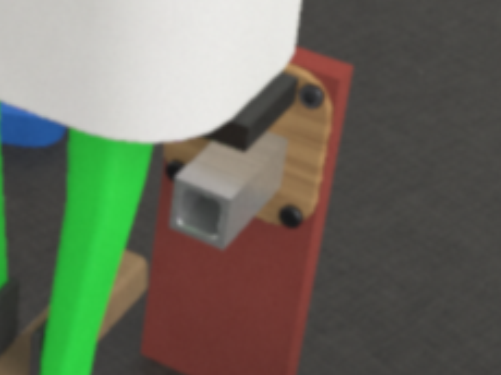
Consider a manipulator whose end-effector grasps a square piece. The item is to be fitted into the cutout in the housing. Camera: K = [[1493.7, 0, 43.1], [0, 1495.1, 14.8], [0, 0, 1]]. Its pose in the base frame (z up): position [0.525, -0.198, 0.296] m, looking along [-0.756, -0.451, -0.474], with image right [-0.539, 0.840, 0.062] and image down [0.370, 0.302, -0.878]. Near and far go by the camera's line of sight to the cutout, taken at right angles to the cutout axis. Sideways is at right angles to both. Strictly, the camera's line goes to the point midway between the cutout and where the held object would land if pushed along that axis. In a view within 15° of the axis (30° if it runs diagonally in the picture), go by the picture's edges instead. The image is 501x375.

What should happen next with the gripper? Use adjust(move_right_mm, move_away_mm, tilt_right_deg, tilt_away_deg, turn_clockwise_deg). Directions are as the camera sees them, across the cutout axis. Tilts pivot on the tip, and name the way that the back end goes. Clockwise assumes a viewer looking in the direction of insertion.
adjust(3.0, -2.3, -1, -8, 1)
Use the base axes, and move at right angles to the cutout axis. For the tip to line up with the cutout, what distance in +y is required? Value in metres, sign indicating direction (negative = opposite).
0.0038
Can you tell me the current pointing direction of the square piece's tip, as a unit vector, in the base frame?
[-0.99, 0.06, 0.13]
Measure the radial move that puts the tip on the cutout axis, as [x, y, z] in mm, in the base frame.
[0.0, 3.8, 0.5]
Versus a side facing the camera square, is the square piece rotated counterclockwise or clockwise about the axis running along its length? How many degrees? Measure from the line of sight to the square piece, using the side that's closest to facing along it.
30 degrees counterclockwise
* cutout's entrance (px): (199, 213)
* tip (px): (127, 267)
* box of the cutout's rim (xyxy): [177, 187, 221, 239]
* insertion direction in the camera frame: [0.54, -0.37, 0.76]
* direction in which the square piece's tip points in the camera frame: [0.59, -0.46, 0.66]
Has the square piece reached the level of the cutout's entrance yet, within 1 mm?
no
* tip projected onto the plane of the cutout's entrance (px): (185, 209)
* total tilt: 8 degrees
